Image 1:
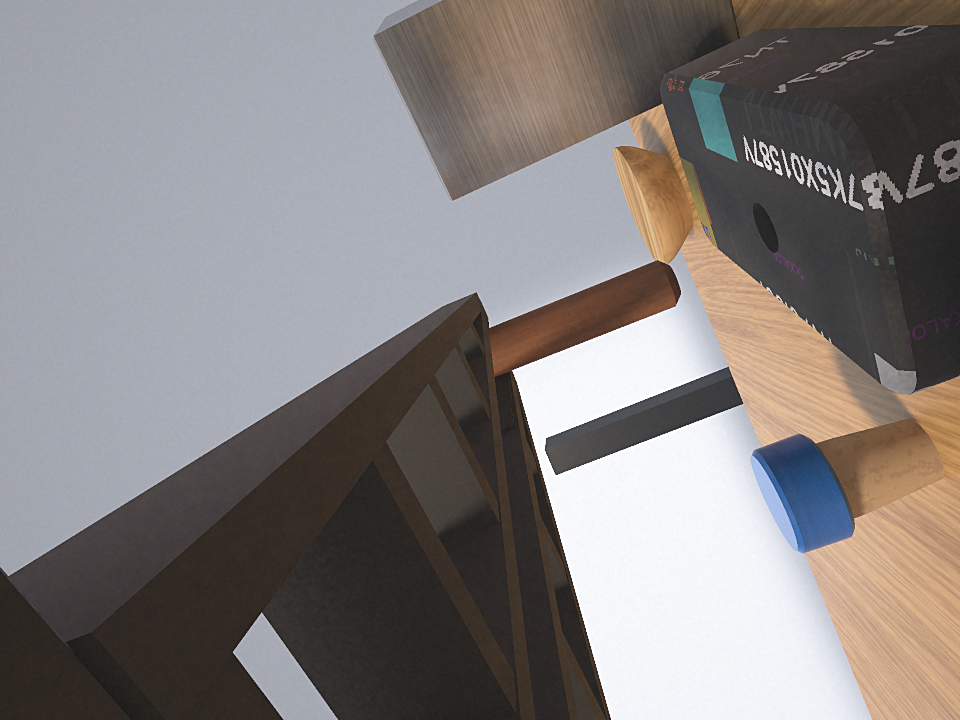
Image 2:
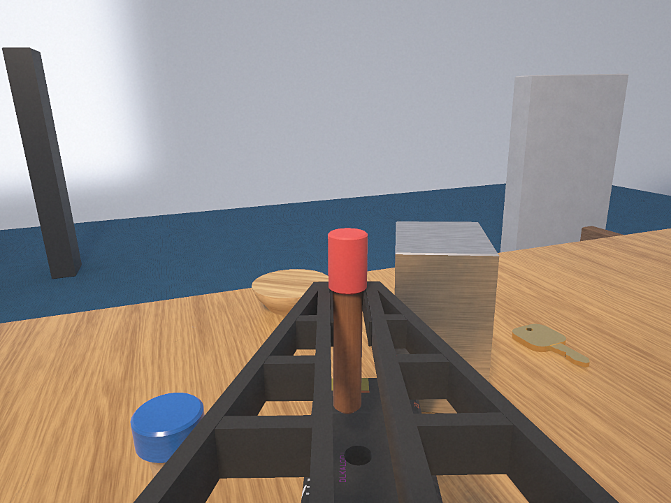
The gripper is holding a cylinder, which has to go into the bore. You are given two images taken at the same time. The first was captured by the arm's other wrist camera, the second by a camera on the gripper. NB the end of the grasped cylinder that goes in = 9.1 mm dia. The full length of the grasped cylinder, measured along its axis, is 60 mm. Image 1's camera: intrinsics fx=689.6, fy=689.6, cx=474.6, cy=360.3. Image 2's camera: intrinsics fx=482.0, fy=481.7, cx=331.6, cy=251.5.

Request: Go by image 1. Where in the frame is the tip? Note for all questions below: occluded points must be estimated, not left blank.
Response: [674, 279]
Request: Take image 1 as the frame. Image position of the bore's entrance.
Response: [765, 227]
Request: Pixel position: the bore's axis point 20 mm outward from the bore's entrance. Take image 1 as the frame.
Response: [655, 274]
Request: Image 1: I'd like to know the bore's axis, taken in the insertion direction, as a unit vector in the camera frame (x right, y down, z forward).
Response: [0.91, -0.38, -0.16]
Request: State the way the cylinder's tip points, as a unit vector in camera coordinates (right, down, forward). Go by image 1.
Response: [0.92, -0.36, -0.16]
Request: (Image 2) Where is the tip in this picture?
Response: [347, 408]
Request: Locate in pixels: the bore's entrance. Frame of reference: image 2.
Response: [358, 455]
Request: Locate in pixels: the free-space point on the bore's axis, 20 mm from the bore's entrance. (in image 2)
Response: [357, 403]
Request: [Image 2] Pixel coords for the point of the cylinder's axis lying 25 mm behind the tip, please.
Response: [347, 339]
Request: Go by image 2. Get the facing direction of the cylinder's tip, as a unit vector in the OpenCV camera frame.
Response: [0.01, 0.95, 0.30]
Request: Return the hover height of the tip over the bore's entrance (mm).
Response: 16.9
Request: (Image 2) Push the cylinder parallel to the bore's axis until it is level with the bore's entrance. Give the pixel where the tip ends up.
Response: [348, 451]
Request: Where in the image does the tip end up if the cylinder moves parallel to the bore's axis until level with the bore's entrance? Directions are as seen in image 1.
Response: [765, 241]
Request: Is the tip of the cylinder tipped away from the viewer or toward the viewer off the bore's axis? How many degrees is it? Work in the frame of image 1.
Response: 0.4° away
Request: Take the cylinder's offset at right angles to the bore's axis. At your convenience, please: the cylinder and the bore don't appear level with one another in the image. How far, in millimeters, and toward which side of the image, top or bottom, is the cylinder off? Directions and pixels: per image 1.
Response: Toward the bottom, 2.3 mm
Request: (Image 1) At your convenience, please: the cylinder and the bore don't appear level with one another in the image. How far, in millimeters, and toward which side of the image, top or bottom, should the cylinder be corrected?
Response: Toward the top, 2.3 mm
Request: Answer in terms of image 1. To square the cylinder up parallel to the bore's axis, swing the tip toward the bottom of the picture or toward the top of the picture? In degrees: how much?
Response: 1.1° up
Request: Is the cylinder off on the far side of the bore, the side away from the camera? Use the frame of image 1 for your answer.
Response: Yes
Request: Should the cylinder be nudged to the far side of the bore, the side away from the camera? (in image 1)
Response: No
